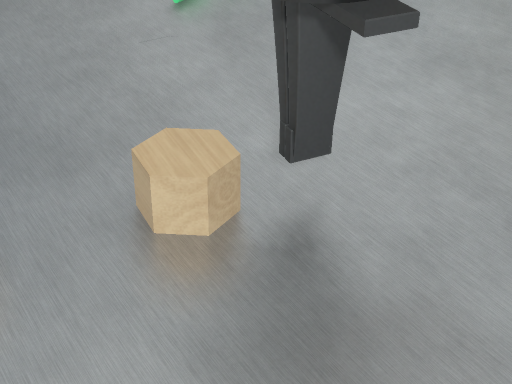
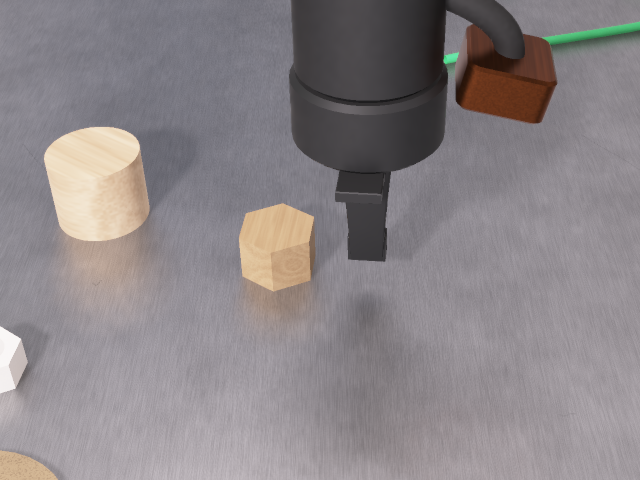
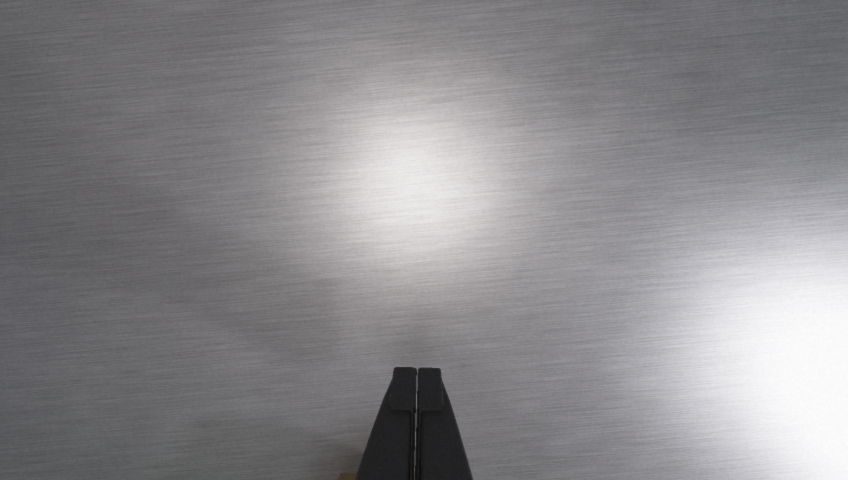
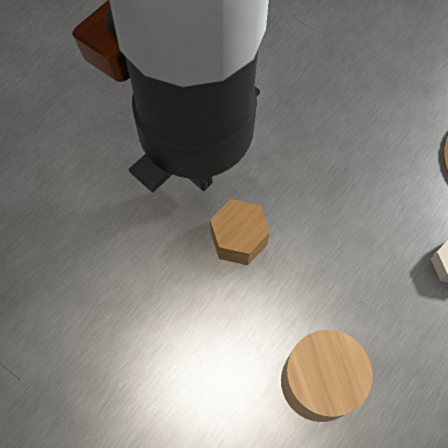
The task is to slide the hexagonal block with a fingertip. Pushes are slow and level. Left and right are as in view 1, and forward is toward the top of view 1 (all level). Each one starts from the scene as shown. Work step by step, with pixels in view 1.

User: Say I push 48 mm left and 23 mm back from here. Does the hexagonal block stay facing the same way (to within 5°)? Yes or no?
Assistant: Center of mass: [186, 180]
Path: [305, 153] to [189, 181]
Looking along the push, its line passes 9 mm left of the center of mass.
Pushing on the left turns it clockwise.
Answer: No

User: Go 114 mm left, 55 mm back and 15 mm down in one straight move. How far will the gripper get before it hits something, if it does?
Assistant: Path of the gripper's tip: [305, 153] to [10, 257]
Height above the table: 19 mm to 4 mm
After 22 mm, a finger hits the hexagonal block at [239, 176].
Answer: About 22 mm

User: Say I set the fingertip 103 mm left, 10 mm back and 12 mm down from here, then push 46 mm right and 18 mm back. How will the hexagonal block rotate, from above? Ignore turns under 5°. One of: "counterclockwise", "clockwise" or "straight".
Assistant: Center of mass: [186, 180]
Path: [65, 186] to [168, 212]
Looking along the push, its line passes 16 mm right of the center of mass.
Pushing on the right turns it counterclockwise.
Answer: counterclockwise
